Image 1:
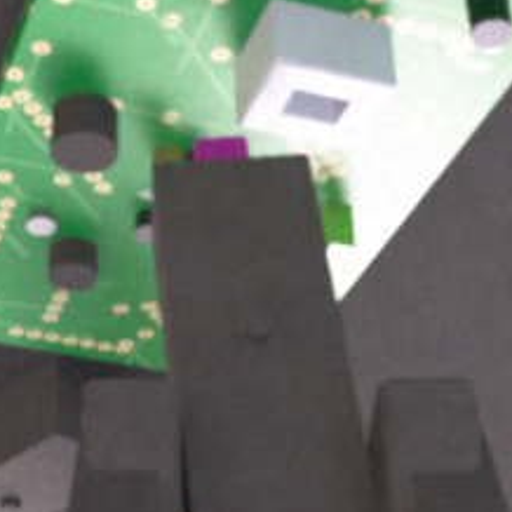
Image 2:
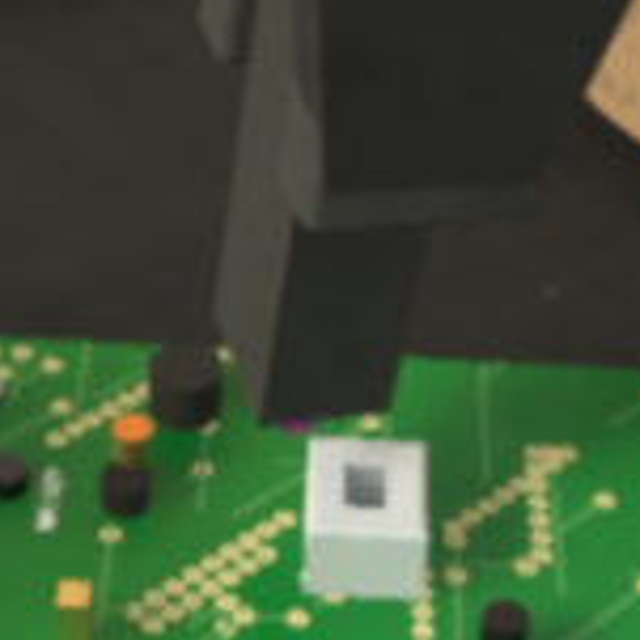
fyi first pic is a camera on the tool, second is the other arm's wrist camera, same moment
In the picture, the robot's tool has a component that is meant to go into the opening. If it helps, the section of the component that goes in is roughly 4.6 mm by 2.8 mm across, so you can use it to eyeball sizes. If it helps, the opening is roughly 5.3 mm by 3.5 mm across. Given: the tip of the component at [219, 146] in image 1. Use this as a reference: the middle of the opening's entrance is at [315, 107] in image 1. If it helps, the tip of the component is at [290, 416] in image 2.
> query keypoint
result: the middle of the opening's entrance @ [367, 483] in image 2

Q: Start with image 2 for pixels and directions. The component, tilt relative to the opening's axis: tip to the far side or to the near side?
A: Far side

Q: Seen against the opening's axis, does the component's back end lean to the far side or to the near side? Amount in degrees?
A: Near side, 4°
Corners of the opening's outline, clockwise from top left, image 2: [346, 460], [389, 462], [389, 507], [346, 505]

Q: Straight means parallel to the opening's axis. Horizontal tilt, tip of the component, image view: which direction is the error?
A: Left

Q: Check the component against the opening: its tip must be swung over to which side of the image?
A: Right

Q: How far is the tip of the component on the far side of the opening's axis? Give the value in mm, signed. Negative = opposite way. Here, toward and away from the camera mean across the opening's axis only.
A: 6.4
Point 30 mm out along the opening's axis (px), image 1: [336, 411]
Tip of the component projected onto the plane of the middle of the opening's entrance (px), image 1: [219, 136]

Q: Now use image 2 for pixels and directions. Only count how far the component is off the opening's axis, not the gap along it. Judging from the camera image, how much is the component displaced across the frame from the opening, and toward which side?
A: 6.6 mm toward the left
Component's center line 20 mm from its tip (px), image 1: [247, 329]
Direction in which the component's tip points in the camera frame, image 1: [-0.08, -0.79, 0.61]
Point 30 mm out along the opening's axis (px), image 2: [394, 174]

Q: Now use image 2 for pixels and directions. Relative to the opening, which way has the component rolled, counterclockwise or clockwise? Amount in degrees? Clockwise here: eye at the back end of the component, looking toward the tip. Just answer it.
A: Counterclockwise, 18°
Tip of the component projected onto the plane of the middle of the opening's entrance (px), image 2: [290, 426]
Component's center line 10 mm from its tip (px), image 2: [307, 327]
